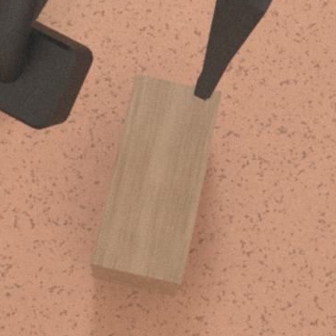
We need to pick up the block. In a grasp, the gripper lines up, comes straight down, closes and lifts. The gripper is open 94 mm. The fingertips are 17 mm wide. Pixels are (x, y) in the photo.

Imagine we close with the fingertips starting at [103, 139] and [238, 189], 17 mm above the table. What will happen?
It's held firmly, and lifts cleanly.
